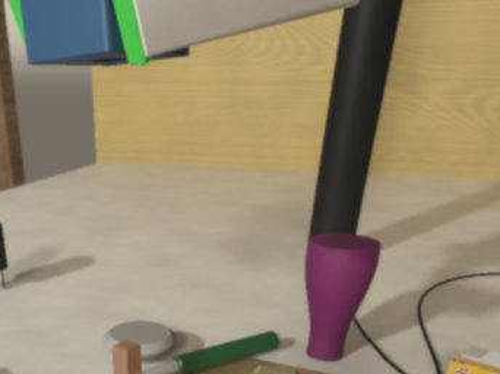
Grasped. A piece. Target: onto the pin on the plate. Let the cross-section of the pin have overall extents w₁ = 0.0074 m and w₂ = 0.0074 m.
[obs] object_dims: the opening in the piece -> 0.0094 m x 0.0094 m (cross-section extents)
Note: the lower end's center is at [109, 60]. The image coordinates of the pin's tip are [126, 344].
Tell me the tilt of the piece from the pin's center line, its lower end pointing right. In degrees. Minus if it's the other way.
3

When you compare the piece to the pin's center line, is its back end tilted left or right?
Left

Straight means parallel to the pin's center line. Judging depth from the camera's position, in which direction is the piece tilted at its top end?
Away from the camera's position

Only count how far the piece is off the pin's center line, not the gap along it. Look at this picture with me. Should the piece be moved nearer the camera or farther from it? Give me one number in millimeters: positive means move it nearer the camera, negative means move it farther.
-2.4 mm
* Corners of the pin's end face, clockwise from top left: [114, 345], [126, 340], [139, 344], [126, 349]
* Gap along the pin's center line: 84.1 mm
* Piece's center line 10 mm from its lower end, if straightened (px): [107, 13]
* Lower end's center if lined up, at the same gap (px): [117, 60]
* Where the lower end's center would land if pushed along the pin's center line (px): [120, 347]
